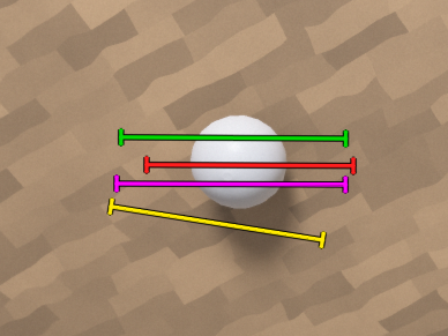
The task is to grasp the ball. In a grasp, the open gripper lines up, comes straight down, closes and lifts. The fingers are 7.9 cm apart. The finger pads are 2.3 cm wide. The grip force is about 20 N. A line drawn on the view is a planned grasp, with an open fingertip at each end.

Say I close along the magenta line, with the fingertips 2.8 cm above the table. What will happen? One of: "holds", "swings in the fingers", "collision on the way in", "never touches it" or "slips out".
slips out
